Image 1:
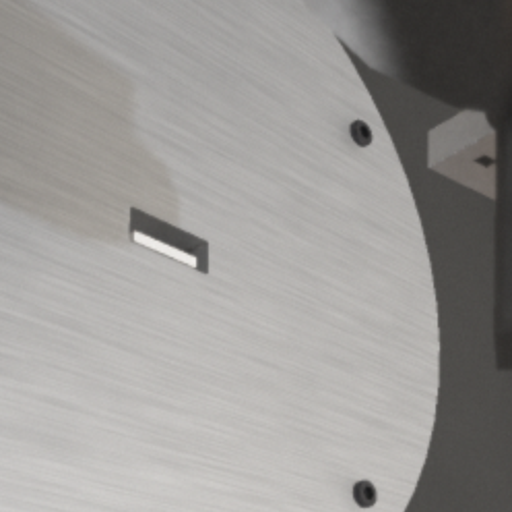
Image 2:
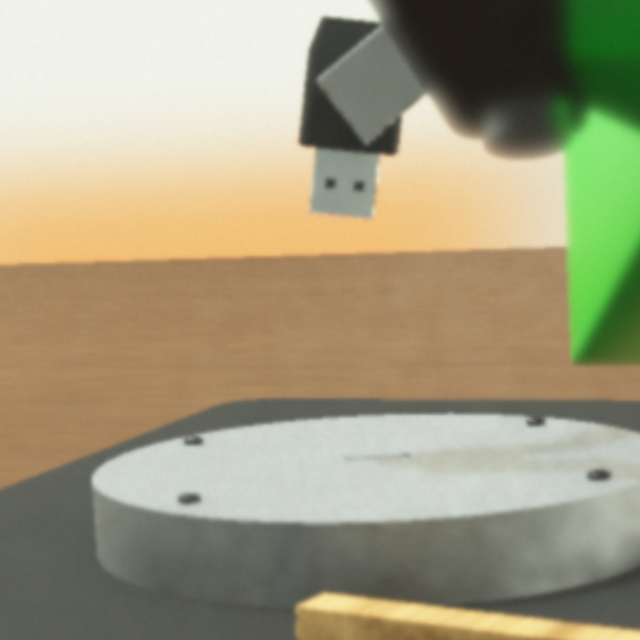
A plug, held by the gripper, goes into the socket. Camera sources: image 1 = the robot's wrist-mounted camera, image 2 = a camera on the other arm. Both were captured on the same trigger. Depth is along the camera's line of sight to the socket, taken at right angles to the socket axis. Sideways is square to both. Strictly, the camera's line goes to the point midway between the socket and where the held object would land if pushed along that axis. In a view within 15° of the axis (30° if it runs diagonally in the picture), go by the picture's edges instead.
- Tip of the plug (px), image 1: [468, 169]
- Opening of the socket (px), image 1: [170, 241]
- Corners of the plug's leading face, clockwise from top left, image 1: [427, 130], [506, 171], [506, 207], [426, 168]
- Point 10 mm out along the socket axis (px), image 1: [222, 216]
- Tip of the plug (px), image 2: [340, 216]
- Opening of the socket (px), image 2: [378, 457]
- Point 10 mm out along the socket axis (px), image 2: [375, 404]
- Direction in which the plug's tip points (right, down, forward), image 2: [-0.10, 0.99, 0.13]
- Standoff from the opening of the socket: 45.1 mm
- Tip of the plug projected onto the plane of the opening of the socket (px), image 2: [351, 454]
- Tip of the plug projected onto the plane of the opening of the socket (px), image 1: [199, 285]
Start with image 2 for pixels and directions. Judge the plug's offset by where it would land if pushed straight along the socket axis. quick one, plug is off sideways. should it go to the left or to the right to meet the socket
to the right
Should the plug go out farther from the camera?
No
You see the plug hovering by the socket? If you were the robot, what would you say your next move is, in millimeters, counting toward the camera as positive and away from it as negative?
+4.0 mm
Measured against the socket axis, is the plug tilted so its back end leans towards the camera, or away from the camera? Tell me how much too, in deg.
Away, 3.5 degrees
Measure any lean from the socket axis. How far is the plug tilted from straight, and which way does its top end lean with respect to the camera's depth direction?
3.5 degrees, top end away from the camera
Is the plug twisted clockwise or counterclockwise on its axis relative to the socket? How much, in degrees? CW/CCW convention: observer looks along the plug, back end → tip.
Clockwise, 0.8 degrees
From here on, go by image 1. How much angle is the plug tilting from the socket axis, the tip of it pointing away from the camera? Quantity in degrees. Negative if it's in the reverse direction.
8.8
